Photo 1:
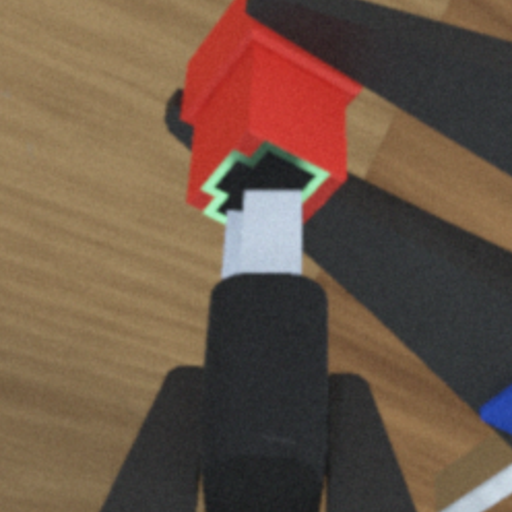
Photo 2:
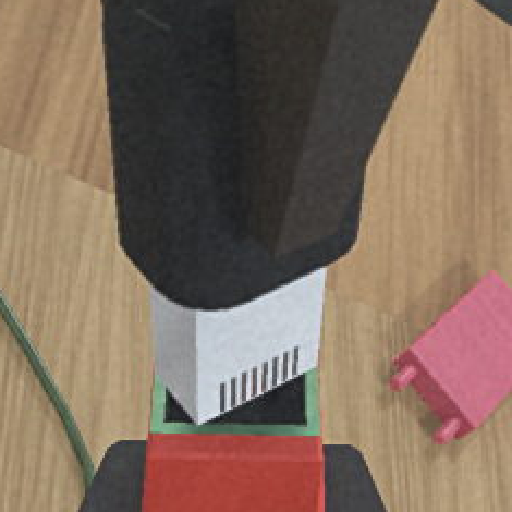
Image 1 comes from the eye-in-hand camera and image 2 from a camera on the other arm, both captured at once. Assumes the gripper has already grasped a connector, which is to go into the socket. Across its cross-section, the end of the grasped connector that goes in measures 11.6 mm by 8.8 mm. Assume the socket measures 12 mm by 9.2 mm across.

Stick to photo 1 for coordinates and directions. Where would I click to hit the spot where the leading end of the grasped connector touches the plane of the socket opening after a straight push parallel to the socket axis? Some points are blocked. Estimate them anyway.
(275, 199)

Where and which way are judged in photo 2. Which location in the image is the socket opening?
(235, 392)

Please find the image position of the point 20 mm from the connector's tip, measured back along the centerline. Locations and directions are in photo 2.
(239, 182)

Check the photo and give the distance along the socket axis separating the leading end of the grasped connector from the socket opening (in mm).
4.5 mm

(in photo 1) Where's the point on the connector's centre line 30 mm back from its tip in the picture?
(264, 428)

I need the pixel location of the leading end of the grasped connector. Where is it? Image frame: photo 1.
(274, 225)

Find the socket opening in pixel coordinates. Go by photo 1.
(264, 193)

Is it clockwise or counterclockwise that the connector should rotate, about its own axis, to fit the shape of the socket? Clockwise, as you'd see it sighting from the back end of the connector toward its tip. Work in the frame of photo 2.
clockwise

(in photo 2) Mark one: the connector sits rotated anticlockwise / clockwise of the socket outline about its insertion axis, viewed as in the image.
anticlockwise

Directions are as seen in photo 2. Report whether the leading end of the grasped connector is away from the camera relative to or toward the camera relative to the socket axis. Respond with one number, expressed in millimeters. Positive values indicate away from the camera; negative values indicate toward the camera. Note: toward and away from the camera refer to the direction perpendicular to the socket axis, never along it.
-1.6

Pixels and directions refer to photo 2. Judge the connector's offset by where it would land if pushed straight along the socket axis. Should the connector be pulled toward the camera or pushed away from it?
pushed

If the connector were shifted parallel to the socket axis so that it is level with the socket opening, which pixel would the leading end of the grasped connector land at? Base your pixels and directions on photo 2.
(235, 406)

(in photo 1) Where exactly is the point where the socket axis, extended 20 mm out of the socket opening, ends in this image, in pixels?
(258, 317)

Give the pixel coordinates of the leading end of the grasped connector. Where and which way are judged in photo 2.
(236, 371)
